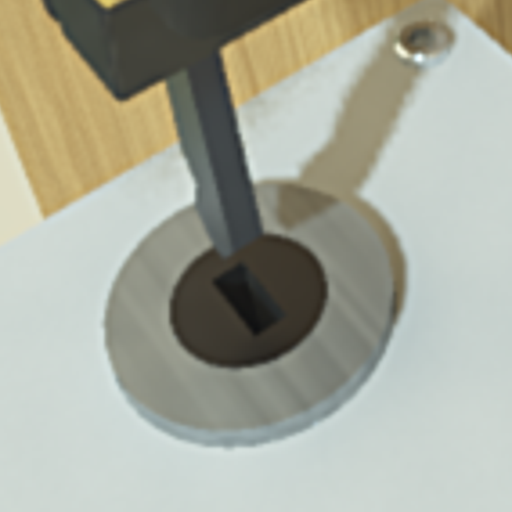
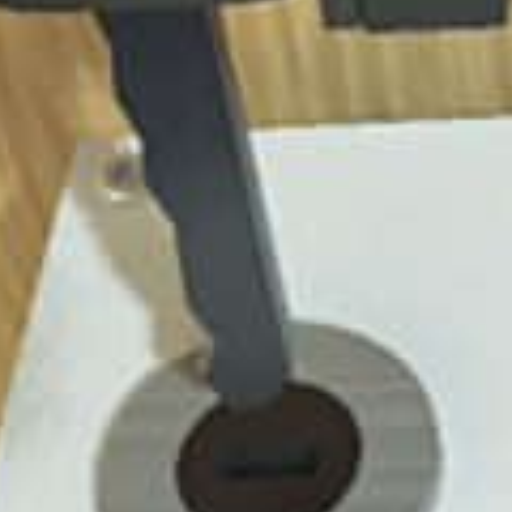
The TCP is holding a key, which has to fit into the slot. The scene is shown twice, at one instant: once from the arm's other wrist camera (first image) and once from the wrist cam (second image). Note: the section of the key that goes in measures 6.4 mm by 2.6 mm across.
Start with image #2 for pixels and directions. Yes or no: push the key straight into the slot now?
Yes. It's lined up and straight, so guide it straight in.
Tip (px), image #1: [232, 241]
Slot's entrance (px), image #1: [248, 298]
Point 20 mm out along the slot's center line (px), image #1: [202, 127]
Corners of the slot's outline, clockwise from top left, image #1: [211, 281], [242, 261], [287, 315], [255, 337]
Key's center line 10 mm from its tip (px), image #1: [210, 153]
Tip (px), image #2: [251, 390]
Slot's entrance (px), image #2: [269, 458]
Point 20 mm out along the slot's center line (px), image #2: [214, 257]
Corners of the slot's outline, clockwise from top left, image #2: [222, 441], [321, 437], [317, 474], [216, 479]
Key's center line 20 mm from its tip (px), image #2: [194, 172]
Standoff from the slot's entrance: 7.2 mm
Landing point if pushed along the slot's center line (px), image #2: [269, 458]
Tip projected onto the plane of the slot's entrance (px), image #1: [248, 298]
